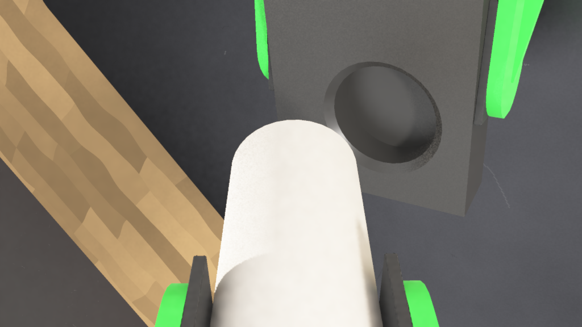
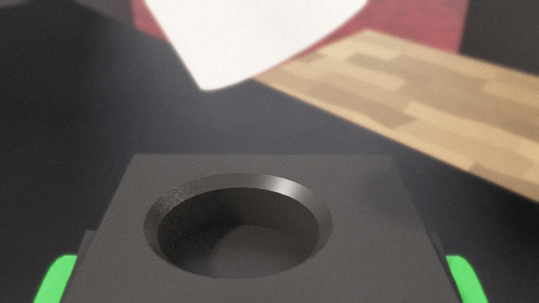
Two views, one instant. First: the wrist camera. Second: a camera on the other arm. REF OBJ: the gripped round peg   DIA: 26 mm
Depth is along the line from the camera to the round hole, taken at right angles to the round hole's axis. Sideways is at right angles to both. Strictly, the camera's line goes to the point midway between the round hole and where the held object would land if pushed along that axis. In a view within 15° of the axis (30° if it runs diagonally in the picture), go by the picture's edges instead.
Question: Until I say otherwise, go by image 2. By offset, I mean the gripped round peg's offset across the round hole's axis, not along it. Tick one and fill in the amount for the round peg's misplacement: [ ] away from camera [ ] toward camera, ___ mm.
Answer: Toward camera, 2.3 mm
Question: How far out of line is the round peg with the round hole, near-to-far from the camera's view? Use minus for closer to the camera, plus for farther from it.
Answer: -2.3 mm
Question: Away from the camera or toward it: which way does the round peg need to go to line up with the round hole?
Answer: away
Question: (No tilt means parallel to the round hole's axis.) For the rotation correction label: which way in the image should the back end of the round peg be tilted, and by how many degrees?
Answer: Right, 29.6°
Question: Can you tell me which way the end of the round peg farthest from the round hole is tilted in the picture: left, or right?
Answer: Left
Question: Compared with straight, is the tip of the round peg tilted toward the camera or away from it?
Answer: The tip is tilted 3.3° toward the camera.
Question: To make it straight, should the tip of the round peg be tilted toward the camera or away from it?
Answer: The tip should be tilted 3.3° away from the camera.
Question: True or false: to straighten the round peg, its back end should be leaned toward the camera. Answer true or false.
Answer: true
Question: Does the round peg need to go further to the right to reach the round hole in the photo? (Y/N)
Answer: N
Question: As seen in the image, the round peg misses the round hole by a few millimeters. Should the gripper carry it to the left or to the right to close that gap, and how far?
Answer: To the left, 6.4 mm
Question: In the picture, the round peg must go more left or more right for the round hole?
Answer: More left
